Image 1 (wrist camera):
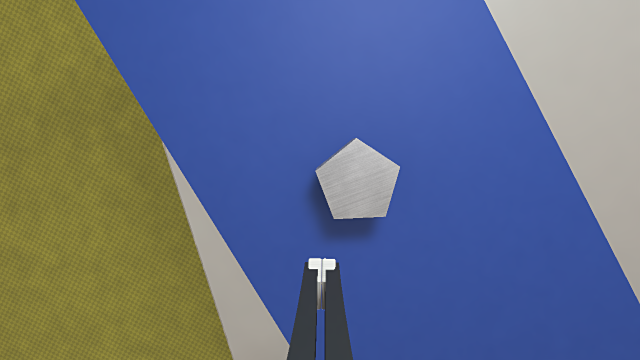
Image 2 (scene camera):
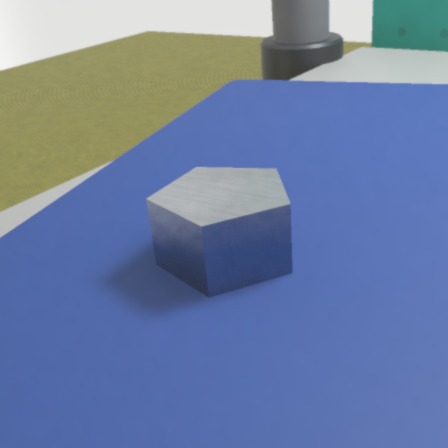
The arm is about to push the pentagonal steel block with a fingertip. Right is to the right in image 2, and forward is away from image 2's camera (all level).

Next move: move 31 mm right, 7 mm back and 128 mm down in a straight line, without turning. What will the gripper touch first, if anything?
The pentagonal steel block
